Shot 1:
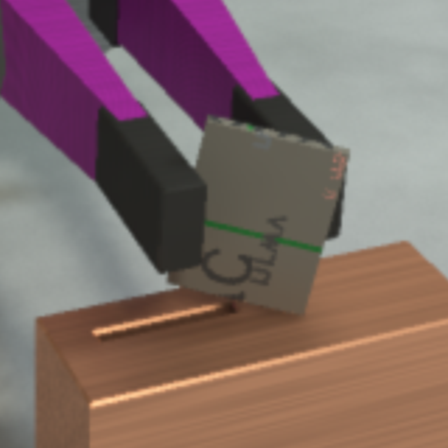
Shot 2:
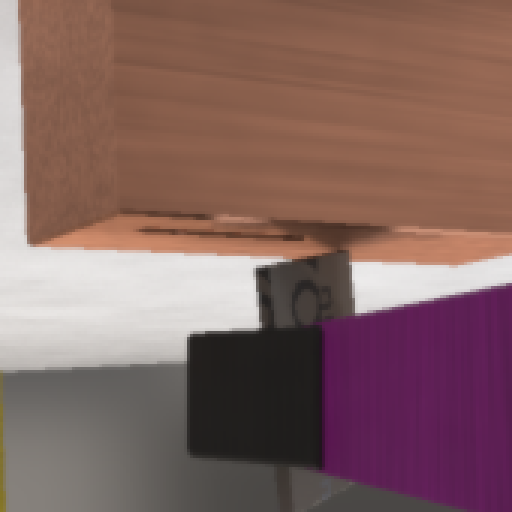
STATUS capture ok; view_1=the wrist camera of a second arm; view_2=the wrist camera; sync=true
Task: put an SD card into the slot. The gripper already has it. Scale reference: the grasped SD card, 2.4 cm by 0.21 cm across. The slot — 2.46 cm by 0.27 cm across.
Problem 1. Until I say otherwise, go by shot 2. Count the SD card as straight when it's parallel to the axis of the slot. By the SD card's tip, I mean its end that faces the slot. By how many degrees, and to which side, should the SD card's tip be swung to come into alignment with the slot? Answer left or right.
3 degrees, right
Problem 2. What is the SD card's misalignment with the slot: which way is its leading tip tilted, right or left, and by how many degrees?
Left, 3 degrees
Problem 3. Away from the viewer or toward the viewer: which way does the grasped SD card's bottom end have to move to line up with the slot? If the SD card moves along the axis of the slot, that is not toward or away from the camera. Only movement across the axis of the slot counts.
Toward
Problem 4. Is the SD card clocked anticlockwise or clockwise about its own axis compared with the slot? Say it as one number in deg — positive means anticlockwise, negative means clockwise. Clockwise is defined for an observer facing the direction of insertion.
-29
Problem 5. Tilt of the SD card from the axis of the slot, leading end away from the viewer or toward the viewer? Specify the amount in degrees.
11 degrees toward
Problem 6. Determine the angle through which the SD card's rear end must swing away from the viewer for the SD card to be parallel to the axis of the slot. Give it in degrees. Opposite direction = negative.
-11
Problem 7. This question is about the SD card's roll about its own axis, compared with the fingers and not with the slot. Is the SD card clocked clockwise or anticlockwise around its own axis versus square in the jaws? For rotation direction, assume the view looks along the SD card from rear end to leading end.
Clockwise
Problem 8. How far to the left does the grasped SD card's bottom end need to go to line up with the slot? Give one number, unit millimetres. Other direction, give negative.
10
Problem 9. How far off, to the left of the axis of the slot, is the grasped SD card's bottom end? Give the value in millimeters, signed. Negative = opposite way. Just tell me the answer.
-10
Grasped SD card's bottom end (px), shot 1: (235, 296)
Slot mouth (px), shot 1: (168, 321)
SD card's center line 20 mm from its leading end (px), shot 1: (262, 196)
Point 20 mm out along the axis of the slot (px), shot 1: (171, 214)
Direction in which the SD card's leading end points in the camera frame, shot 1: [-0.23, 0.91, 0.35]
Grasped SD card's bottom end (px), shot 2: (304, 258)
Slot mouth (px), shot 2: (229, 234)
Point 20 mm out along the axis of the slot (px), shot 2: (235, 392)
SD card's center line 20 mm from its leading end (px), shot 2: (319, 407)
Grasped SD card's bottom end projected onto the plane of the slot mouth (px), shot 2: (303, 239)
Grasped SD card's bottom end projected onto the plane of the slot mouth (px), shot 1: (234, 309)
